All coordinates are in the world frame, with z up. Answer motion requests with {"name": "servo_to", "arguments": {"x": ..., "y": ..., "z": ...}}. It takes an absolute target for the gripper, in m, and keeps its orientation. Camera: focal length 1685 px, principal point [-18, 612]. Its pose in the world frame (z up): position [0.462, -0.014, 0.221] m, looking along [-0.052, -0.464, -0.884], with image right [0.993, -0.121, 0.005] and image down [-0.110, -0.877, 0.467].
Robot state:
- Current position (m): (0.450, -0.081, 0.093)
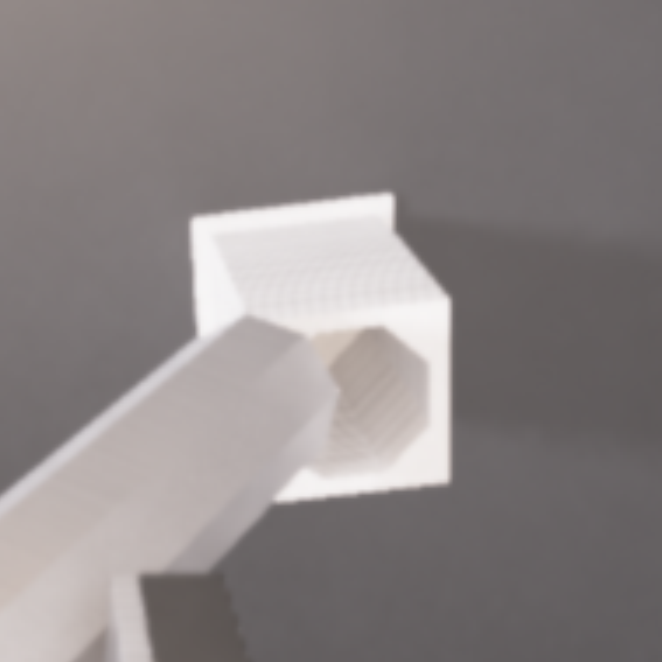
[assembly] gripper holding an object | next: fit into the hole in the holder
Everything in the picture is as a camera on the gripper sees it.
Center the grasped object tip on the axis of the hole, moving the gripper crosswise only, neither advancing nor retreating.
{"name": "servo_to", "arguments": {"x": 0.461, "y": -0.086, "z": 0.093}}
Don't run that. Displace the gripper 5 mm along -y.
{"name": "servo_to", "arguments": {"x": 0.450, "y": -0.086, "z": 0.093}}
